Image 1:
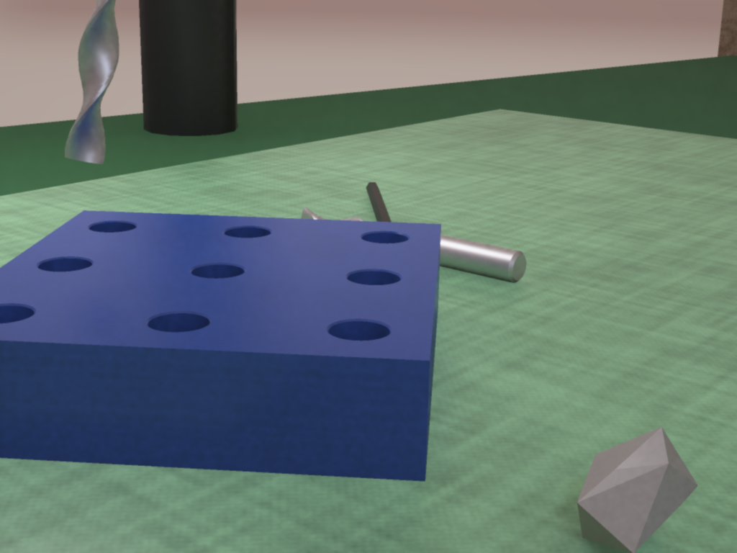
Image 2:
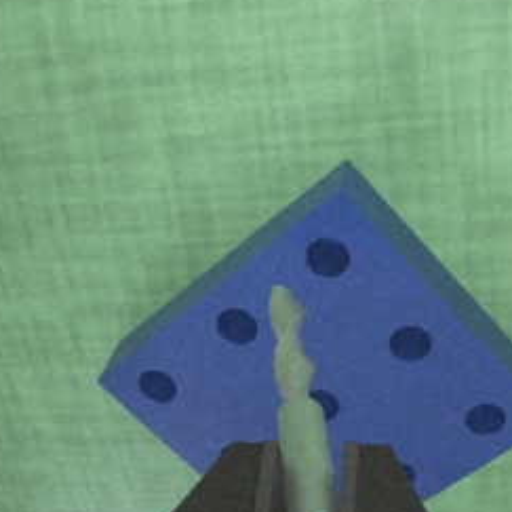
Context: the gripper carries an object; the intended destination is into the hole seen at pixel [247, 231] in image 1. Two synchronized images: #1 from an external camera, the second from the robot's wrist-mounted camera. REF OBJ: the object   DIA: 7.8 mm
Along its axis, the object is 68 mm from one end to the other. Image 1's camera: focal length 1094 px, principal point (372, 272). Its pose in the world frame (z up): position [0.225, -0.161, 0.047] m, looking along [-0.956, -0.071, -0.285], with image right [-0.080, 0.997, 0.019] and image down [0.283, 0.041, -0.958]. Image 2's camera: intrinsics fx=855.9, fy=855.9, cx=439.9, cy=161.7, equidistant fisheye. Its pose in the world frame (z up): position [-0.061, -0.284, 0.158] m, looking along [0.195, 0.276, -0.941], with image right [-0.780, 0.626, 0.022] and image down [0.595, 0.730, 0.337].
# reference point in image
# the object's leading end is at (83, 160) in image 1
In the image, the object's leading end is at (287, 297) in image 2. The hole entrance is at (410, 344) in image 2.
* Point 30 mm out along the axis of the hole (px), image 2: (409, 422)
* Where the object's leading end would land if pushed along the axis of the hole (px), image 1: (88, 233)
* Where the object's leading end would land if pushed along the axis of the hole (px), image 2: (296, 265)
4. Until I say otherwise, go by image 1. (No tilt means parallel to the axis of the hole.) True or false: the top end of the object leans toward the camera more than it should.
False
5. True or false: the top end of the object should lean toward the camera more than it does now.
True
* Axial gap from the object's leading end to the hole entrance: 15.1 mm
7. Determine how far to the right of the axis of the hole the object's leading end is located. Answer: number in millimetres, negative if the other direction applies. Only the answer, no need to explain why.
-32.3
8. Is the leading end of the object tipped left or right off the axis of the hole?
Left
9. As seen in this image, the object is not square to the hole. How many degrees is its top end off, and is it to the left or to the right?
10 degrees, to the right
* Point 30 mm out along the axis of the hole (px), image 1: (245, 86)
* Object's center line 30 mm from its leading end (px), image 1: (104, 9)
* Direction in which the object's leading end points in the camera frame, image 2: [-0.21, -0.38, 0.90]
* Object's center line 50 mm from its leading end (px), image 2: (306, 460)
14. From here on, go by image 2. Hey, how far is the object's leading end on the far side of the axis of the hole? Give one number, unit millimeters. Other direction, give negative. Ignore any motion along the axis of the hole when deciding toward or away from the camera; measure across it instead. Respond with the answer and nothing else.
-16.4
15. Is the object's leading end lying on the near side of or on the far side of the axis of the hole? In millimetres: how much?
Near side, 16.4 mm
